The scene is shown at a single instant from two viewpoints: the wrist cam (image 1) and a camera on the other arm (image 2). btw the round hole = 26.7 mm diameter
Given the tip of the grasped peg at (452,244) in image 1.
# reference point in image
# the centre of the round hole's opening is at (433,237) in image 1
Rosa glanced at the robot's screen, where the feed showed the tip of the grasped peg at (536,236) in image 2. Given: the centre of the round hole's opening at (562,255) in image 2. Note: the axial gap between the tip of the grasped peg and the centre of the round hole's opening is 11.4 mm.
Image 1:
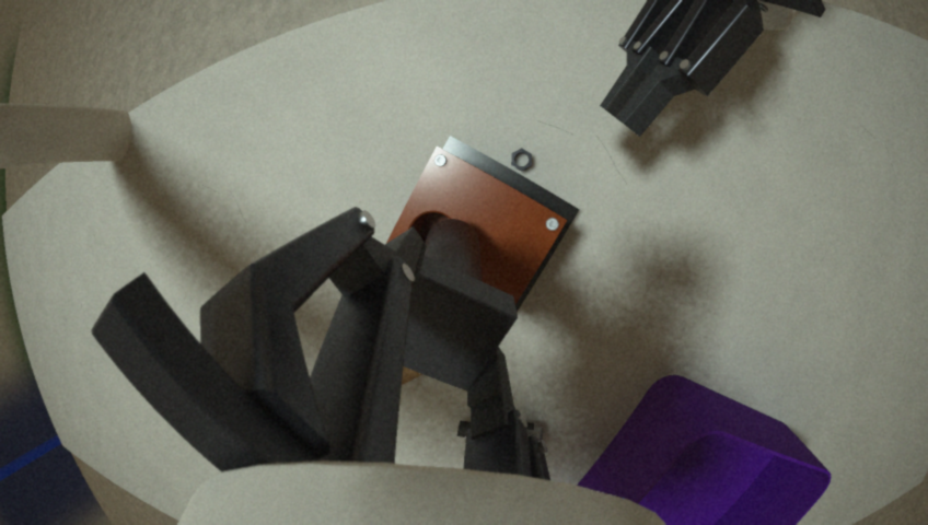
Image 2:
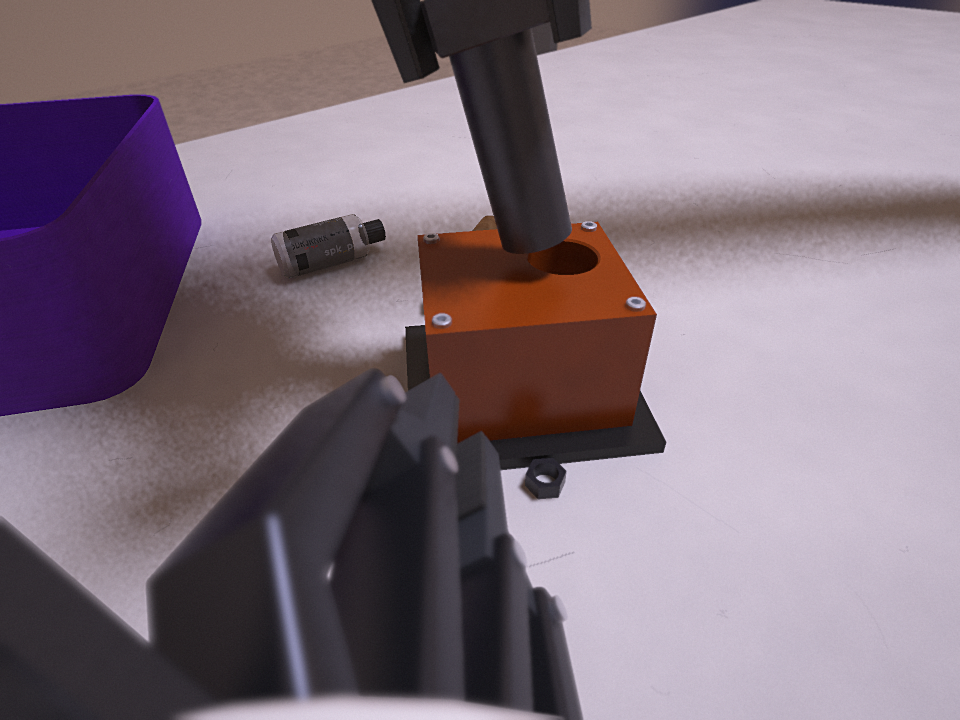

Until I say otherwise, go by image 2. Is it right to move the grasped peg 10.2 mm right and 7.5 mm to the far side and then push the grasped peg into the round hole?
No. Tilt the grasped peg's rear end 16° right and 4° to the near side, pivoting on its tip. Then make that move, and push it straight in.
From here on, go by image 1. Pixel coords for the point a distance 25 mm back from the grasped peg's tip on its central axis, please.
(450,265)
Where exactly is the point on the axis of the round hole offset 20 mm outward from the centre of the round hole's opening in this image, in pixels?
(422,242)
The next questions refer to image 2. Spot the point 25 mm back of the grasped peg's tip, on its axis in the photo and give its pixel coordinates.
(520,169)
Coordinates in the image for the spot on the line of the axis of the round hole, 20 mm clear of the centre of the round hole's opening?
(567,206)
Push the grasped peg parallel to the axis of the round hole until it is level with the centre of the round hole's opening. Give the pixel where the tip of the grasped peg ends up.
(535,264)
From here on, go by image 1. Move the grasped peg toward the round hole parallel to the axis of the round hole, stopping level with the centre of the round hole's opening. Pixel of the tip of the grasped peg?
(456,241)
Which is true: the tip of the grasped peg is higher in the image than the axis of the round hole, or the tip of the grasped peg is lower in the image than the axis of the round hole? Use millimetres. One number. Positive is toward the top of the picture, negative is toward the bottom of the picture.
-1.6
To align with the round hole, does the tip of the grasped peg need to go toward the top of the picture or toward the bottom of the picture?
up
